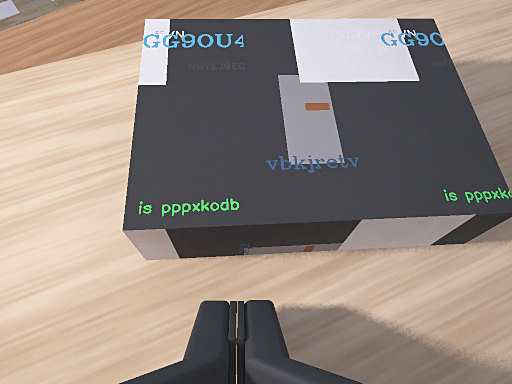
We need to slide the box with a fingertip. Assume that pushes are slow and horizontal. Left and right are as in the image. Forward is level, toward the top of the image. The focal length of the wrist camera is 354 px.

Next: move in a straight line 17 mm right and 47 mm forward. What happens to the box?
It slides along with almost no turn.
